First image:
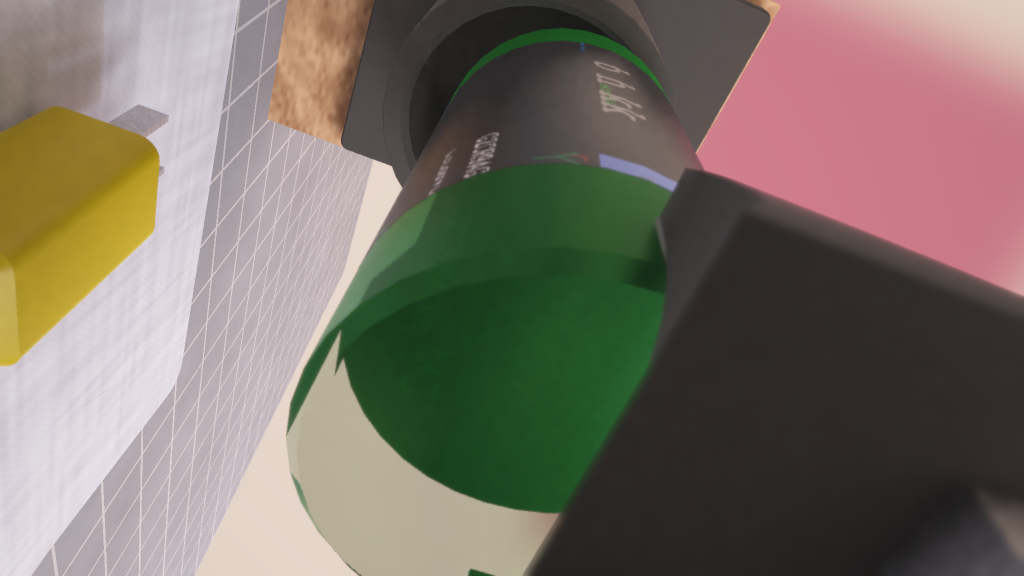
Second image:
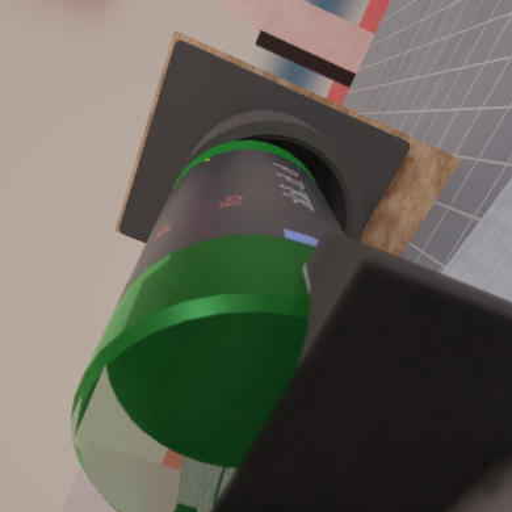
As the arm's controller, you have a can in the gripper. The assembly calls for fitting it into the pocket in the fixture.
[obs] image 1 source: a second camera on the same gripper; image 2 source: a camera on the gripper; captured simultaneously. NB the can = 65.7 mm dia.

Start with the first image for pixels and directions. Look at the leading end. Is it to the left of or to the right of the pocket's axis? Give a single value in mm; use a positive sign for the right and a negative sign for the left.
+9.0

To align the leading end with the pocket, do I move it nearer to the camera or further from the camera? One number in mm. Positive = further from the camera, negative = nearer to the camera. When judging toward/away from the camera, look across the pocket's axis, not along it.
-2.1

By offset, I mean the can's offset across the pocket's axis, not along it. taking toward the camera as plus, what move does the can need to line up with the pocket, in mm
+2.1 mm

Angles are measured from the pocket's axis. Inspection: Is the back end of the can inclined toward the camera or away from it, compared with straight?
The back end is inclined 3.0° toward the camera.

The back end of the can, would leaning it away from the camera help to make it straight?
Yes
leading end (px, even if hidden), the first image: x=558, y=147
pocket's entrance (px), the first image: x=527, y=136
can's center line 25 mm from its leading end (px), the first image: x=557, y=179
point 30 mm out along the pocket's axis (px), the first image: x=522, y=180
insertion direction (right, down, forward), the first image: [0.06, -0.56, 0.83]
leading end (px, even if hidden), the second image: x=244, y=220
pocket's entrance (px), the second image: x=264, y=225
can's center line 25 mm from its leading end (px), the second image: x=244, y=242
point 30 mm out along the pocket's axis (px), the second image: x=268, y=249
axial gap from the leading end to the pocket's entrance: 1.8 mm
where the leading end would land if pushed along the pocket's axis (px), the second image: x=244, y=219
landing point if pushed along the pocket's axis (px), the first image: x=558, y=145
